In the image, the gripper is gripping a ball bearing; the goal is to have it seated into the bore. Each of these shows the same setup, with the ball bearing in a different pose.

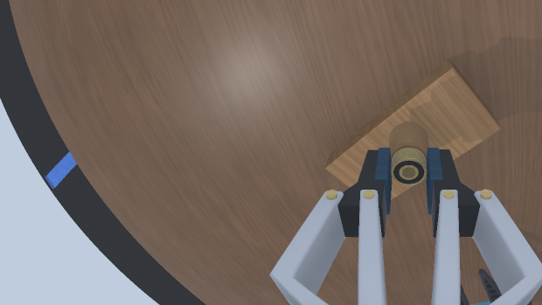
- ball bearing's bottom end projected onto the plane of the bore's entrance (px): (408, 160)
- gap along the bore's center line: 1.2 mm

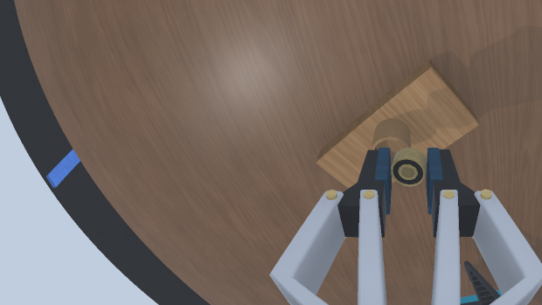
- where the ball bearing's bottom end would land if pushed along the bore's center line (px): (410, 148)
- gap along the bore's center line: 12.9 mm

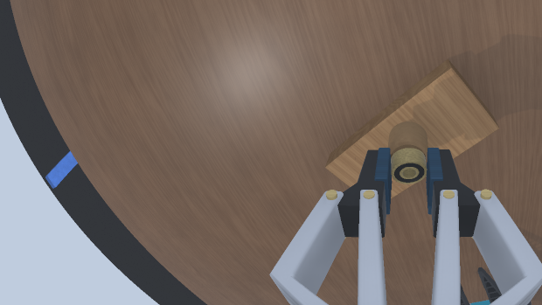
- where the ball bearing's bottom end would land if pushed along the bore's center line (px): (408, 156)
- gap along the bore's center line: 3.0 mm

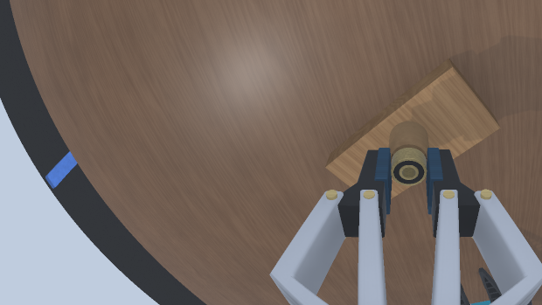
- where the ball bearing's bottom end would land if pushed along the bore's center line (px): (408, 159)
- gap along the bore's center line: 2.2 mm
